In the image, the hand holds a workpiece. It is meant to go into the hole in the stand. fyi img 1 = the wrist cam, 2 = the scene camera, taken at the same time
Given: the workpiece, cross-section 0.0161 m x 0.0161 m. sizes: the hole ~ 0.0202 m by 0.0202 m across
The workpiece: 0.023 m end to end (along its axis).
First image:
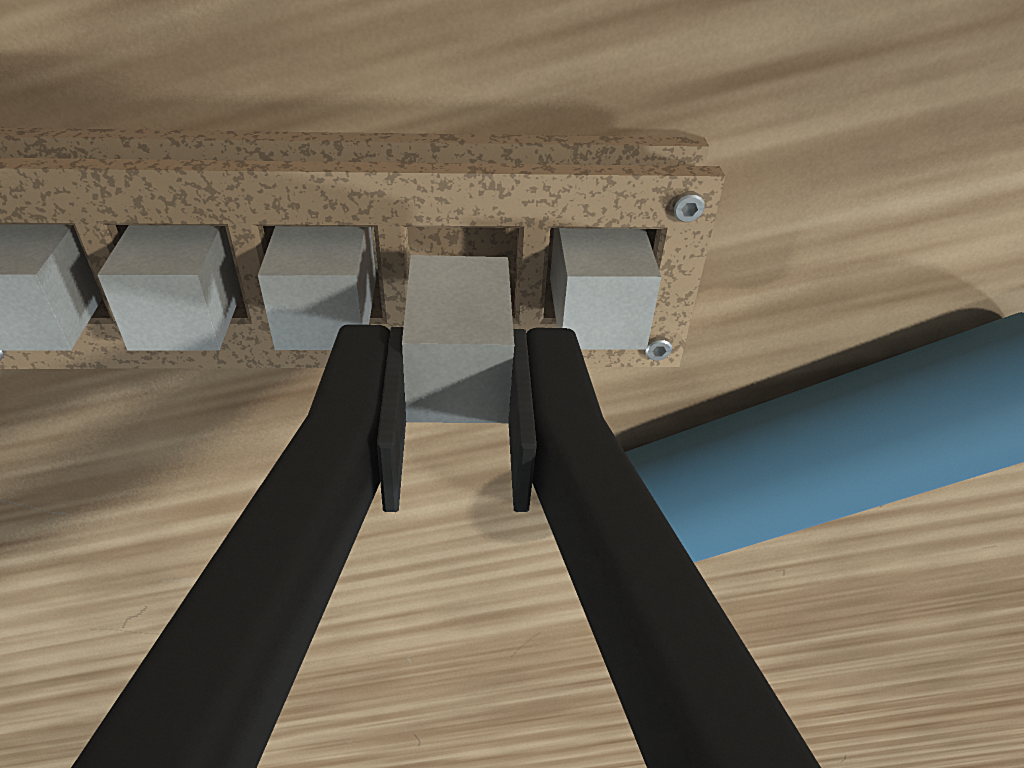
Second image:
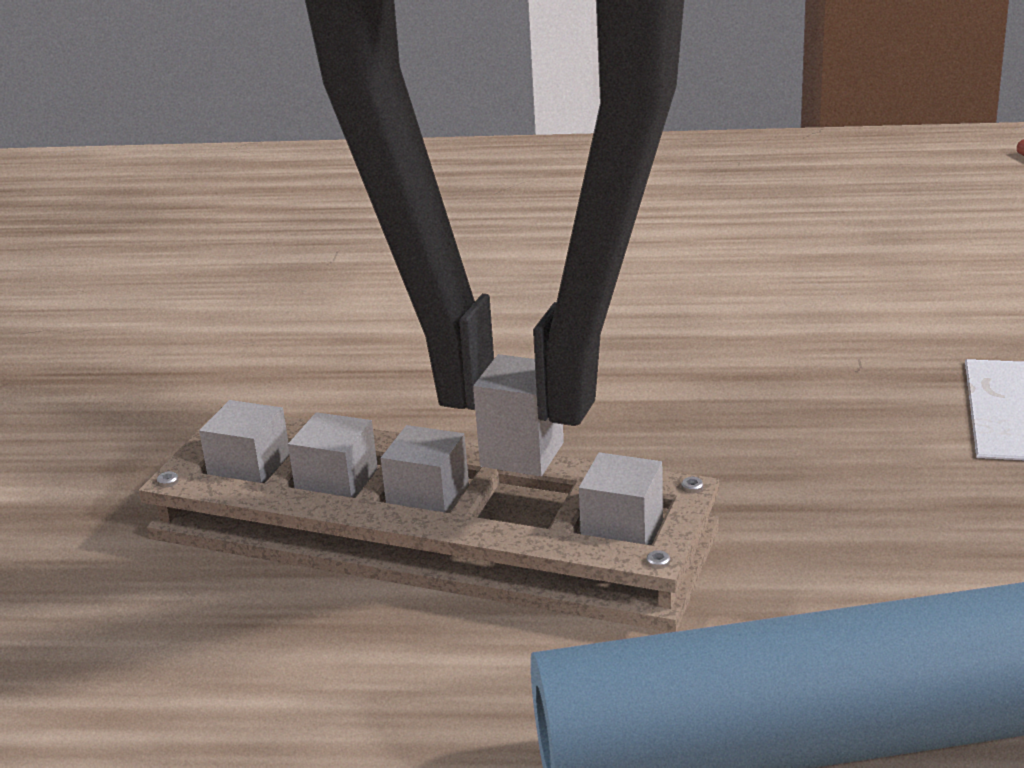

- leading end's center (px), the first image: (459, 295)
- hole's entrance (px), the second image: (522, 498)
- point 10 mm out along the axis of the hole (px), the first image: (462, 309)
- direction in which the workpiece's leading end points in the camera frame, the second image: [0.06, 0.86, 0.50]
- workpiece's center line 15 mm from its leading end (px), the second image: (518, 402)
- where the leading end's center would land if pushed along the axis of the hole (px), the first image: (459, 261)
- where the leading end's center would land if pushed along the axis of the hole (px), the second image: (524, 490)
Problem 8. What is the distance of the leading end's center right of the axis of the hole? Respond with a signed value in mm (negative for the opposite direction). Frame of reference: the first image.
-0.7
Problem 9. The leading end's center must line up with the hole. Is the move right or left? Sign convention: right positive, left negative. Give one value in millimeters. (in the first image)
0.7
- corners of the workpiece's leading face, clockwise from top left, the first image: (410, 254), (508, 257), (503, 332), (413, 331)
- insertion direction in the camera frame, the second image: [0.06, 0.87, 0.50]
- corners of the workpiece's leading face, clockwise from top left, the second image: (503, 433), (563, 442), (541, 476), (480, 466)
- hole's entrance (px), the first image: (463, 277)
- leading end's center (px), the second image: (522, 454)
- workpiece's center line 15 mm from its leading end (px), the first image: (458, 351)
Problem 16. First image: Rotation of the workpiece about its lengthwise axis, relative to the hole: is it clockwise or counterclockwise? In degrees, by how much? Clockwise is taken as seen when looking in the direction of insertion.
1 degree clockwise
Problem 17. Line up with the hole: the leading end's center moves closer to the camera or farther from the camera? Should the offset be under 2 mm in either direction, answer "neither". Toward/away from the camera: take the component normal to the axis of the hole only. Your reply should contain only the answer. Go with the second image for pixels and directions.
closer
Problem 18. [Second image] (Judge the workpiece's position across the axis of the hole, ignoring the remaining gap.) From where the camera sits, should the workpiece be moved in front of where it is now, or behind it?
in front
